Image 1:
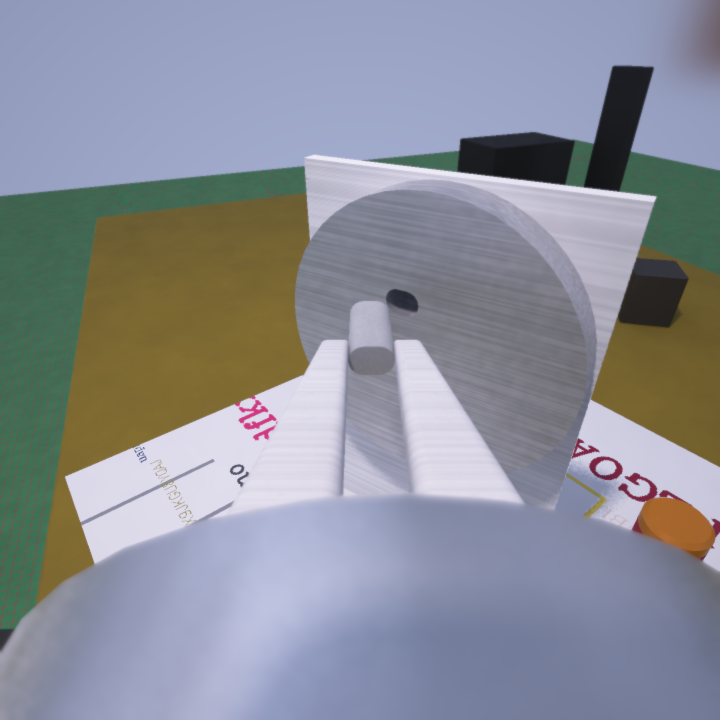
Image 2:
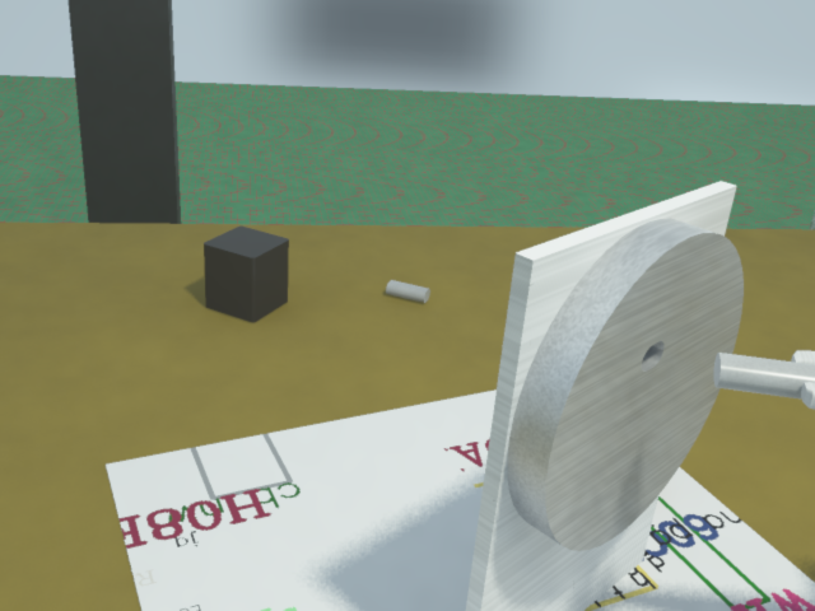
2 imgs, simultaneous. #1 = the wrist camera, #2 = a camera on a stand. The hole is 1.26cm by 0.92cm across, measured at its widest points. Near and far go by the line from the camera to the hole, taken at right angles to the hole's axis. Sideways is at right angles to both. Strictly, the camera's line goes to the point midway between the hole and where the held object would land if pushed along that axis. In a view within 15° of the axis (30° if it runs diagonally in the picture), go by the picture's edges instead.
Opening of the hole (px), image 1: (401,302)
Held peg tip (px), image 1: (369,313)
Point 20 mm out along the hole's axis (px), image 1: (371,327)
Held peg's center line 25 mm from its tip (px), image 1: (371,355)
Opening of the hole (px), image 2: (652,356)
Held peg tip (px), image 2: (717,369)
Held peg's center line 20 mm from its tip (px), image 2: (790,379)
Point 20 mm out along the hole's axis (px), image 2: (712,383)
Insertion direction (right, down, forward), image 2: [-0.69, -0.36, 0.62]
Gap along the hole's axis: 20.4 mm
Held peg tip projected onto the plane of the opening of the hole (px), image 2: (655,342)
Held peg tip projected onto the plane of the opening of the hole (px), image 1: (401,289)

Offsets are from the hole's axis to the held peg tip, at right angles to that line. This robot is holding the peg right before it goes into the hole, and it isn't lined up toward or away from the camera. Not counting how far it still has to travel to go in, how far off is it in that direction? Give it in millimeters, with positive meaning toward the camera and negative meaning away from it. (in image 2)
+2.6 mm

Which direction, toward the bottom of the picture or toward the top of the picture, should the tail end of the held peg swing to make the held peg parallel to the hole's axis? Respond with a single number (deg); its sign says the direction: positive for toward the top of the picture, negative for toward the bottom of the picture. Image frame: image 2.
-17

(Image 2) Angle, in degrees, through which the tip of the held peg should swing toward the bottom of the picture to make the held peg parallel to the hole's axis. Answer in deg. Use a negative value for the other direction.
-17

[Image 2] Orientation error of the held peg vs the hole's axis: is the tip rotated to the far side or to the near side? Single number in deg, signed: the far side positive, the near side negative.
-28

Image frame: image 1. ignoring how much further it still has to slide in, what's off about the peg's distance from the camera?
it's too close

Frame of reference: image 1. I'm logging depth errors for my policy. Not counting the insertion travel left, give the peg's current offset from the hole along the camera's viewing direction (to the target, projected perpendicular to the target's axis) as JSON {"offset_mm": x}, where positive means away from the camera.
{"offset_mm": -3.4}
